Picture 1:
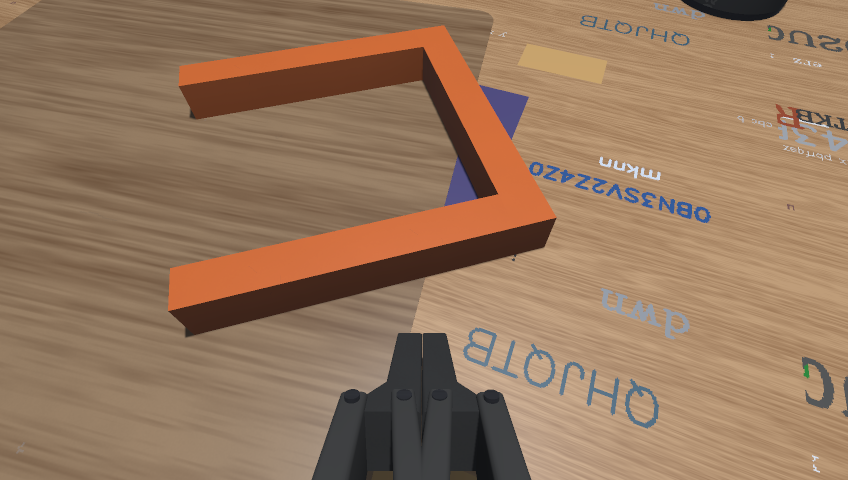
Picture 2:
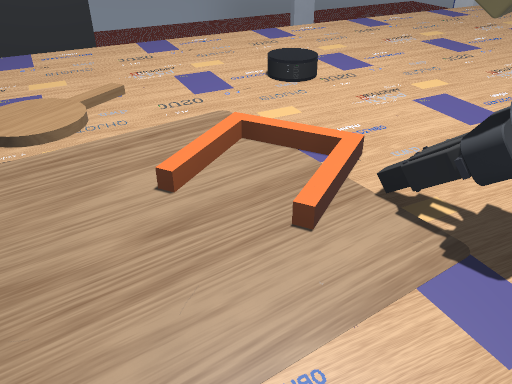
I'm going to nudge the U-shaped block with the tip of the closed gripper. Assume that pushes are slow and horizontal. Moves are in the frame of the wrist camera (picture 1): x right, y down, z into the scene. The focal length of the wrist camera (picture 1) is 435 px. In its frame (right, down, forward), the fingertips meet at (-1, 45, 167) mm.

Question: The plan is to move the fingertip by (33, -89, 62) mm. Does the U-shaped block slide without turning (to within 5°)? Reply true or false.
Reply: false

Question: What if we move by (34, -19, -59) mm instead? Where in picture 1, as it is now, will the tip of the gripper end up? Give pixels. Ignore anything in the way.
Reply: (558, 345)

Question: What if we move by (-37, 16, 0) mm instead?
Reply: (326, 398)

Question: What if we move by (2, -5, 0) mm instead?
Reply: (427, 344)
